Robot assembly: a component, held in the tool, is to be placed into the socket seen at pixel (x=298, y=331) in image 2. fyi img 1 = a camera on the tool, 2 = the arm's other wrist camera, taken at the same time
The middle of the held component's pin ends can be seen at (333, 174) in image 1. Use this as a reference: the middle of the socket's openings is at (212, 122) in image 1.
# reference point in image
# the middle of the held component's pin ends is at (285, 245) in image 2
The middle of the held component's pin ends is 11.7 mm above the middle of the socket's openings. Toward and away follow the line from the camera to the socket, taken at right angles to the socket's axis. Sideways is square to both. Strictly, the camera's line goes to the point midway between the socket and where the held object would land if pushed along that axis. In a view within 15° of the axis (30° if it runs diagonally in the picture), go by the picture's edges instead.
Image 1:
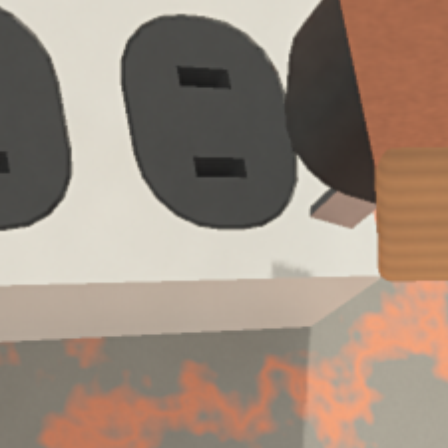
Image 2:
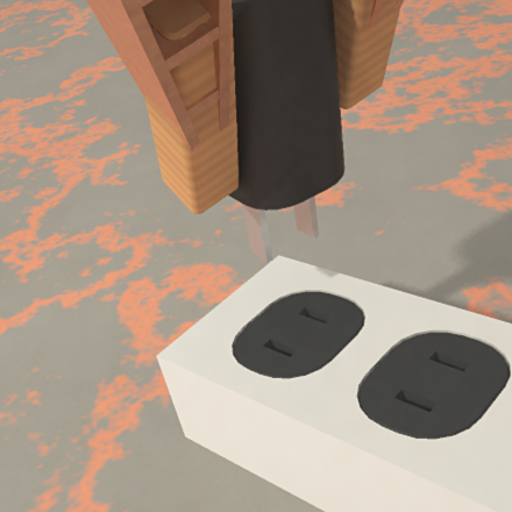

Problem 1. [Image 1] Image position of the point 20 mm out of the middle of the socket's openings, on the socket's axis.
(267, 51)

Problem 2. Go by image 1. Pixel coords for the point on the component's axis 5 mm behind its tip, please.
(349, 158)

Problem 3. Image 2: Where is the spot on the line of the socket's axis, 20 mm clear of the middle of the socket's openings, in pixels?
(285, 251)

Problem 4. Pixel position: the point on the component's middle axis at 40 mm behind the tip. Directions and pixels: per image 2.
(256, 53)

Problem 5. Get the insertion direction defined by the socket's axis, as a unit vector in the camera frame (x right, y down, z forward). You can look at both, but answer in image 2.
[0.17, 0.70, 0.69]

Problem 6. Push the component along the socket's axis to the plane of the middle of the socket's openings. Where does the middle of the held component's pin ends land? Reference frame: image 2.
(292, 289)

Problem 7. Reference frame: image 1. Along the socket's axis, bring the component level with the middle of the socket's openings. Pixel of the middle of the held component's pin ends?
(297, 207)

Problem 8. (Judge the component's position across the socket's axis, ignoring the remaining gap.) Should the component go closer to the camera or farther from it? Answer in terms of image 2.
Closer

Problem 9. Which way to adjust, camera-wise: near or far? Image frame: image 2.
Near.

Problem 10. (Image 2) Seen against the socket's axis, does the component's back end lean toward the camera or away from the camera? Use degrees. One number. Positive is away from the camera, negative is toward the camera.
-1

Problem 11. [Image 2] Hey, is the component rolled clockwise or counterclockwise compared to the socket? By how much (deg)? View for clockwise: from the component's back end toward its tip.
Clockwise, 16°

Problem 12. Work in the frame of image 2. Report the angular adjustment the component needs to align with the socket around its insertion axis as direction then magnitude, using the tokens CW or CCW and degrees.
CCW 16

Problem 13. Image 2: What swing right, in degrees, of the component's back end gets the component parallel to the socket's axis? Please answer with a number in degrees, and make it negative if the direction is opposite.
-1

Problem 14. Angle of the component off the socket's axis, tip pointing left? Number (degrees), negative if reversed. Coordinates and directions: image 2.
1
